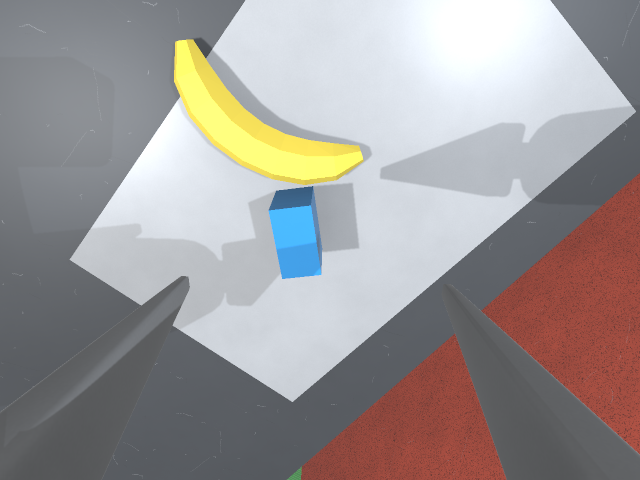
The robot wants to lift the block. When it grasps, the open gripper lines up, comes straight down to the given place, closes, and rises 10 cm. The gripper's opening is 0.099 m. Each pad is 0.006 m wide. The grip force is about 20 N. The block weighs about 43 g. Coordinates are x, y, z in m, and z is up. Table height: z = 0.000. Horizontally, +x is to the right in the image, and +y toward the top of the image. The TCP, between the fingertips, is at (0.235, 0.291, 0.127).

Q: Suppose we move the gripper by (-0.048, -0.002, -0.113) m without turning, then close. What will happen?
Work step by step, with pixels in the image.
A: Open fingertips: (172, 193) and (322, 197)
Their height above the table: 0.014 m
Way in: clear.
The fingers overlap it by 0.025 m from their tips.
They only catch its edge, so the first finger pushes it aside.
Answer: A finger catches its edge, and pushes it aside.
